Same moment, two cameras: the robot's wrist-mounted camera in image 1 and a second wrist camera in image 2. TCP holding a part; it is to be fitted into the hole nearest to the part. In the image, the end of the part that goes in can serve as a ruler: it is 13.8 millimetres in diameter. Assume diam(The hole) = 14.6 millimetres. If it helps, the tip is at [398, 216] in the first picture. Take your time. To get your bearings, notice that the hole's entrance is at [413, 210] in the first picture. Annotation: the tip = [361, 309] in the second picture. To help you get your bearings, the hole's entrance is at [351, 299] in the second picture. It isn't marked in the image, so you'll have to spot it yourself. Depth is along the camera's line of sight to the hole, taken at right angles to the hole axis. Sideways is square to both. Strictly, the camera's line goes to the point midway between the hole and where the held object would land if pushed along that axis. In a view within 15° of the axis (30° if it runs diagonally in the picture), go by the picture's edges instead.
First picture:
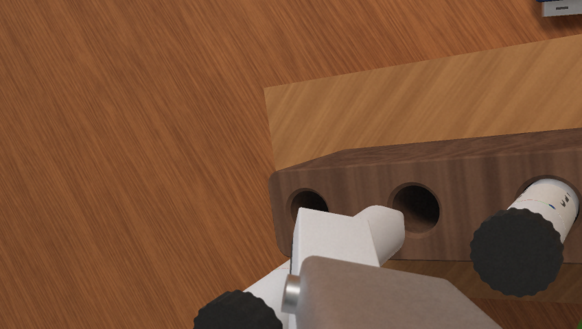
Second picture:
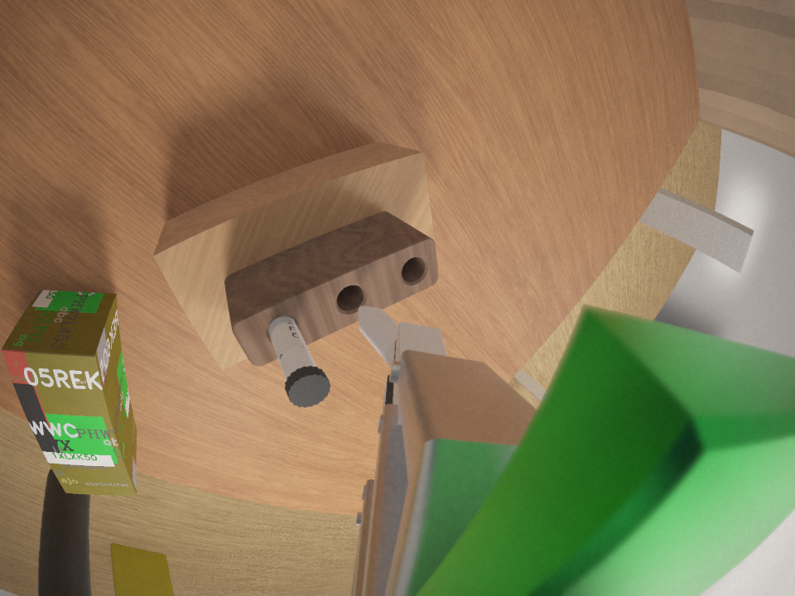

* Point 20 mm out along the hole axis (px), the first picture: [387, 228]
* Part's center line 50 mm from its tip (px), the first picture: [307, 287]
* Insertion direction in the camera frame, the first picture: [0.53, -0.17, 0.83]
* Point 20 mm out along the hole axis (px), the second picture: [368, 320]
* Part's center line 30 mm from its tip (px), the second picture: [391, 342]
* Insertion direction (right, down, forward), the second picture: [-0.48, -0.47, 0.74]
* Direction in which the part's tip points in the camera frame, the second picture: [-0.48, -0.42, 0.77]
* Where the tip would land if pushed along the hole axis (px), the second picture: [353, 299]
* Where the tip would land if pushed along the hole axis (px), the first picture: [410, 208]
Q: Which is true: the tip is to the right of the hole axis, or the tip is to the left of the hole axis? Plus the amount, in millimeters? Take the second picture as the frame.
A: Right, 1 mm
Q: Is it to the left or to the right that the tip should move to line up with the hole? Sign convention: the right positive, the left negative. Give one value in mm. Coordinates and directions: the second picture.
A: -1
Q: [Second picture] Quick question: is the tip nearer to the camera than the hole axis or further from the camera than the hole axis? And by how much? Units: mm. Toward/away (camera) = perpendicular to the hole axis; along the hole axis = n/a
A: Further, 1 mm
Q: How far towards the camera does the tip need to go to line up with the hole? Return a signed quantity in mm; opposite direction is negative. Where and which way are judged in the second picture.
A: 1
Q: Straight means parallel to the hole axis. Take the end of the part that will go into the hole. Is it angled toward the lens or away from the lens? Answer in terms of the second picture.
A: Away from the lens
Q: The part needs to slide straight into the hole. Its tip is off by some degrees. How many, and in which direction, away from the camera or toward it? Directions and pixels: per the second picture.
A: 3.0 degrees, away from the camera.
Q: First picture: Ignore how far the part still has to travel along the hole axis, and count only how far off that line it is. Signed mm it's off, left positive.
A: 1 mm
